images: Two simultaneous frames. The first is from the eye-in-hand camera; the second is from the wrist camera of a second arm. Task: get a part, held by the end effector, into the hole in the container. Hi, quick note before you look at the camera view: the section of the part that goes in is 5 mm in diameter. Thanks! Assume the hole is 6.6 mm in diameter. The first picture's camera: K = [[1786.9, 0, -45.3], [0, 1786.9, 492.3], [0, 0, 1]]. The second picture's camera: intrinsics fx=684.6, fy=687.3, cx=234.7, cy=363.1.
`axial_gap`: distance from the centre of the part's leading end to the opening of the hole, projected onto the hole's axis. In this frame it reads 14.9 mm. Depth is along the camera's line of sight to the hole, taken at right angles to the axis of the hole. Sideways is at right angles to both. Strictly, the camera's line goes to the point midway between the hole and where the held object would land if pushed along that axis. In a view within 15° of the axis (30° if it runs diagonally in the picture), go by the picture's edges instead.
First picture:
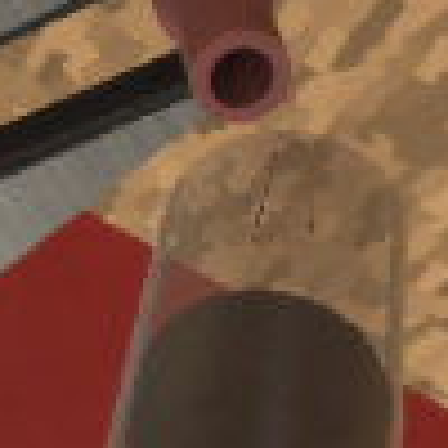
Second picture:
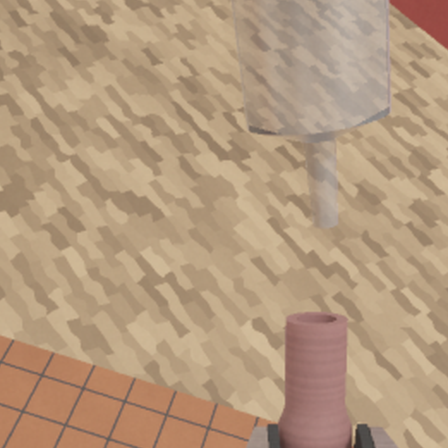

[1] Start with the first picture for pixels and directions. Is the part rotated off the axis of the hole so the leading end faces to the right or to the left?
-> right
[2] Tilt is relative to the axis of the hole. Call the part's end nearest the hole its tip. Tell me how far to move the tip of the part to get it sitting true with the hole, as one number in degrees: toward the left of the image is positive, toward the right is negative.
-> 13°
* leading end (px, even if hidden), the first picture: (295, 149)
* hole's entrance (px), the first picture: (241, 78)
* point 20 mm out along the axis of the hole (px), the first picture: (274, 177)
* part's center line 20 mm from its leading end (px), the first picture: (279, 262)
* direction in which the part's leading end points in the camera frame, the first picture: [0.21, -0.63, 0.75]
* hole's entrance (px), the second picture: (316, 318)
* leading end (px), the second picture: (325, 224)
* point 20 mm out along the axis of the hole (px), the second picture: (319, 192)
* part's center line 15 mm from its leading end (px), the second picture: (318, 127)
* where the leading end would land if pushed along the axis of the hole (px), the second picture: (323, 315)
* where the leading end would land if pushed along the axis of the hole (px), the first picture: (269, 77)
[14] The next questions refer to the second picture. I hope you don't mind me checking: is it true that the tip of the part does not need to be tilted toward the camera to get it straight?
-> No
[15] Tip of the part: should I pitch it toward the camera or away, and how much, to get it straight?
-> Toward, 13°
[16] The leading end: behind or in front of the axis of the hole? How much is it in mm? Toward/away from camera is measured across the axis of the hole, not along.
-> 2.5 mm behind
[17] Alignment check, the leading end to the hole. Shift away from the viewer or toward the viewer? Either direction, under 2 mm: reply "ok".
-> toward
